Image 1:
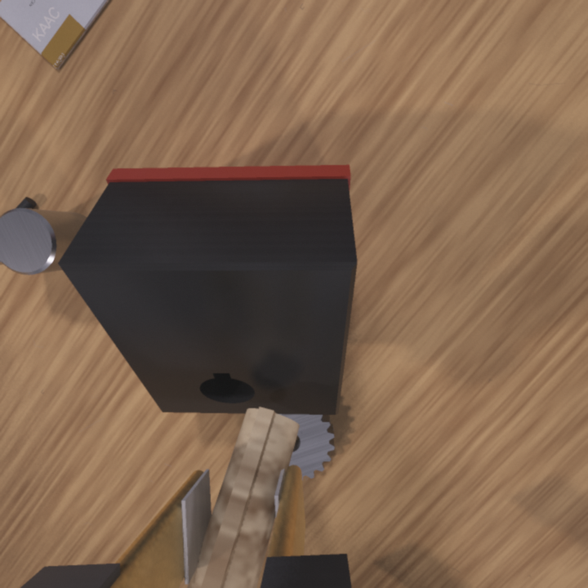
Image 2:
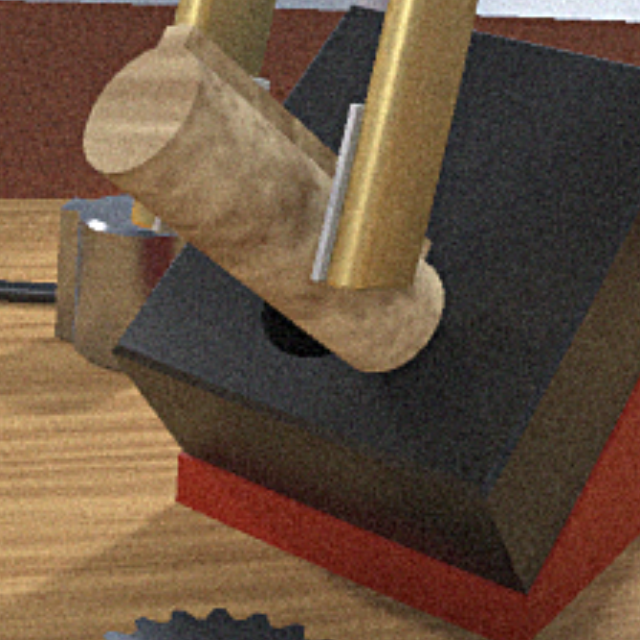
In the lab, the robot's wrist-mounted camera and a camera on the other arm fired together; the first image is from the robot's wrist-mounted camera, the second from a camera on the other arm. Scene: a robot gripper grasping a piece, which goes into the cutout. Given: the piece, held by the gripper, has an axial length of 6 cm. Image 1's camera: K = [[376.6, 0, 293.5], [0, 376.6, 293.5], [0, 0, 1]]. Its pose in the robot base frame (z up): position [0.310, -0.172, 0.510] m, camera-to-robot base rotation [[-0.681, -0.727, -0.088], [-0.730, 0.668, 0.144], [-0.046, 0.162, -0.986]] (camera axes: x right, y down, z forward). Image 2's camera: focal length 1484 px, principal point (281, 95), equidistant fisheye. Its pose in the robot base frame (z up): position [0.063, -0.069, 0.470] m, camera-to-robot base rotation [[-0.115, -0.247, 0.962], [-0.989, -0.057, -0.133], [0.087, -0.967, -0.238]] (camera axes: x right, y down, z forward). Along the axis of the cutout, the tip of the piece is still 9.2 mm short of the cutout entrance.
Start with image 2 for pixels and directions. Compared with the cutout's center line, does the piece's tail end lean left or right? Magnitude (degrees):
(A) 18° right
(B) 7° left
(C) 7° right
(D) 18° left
D

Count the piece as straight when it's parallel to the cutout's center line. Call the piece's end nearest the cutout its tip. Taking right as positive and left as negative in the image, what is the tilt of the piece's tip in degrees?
18°

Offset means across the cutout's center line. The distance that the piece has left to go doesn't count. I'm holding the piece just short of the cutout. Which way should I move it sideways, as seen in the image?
Left.

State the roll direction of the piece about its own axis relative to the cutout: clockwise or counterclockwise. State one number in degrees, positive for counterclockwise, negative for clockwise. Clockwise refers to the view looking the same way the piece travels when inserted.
+3

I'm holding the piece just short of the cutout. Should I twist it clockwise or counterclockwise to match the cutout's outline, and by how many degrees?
Clockwise, 3 degrees.

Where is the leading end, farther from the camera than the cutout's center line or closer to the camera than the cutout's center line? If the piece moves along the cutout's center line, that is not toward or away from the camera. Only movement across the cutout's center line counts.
Closer

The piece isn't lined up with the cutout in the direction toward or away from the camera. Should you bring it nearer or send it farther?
Farther
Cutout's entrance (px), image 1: (227, 391)
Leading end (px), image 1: (273, 418)
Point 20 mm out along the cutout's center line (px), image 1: (218, 446)
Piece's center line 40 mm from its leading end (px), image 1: (234, 547)
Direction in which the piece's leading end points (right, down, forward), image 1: [0.27, -0.84, 0.47]
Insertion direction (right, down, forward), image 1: [0.03, -0.75, 0.66]
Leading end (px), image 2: (389, 314)
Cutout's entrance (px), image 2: (319, 305)
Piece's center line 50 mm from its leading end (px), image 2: (186, 146)
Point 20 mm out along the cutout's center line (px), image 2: (283, 234)
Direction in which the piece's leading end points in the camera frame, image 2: [0.59, 0.54, 0.60]
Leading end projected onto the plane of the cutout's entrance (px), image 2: (403, 346)
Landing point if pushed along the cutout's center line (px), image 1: (274, 394)

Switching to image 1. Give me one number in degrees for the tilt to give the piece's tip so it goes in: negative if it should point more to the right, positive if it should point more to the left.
+12°

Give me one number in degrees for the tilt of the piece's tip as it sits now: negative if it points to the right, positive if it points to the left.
-12°
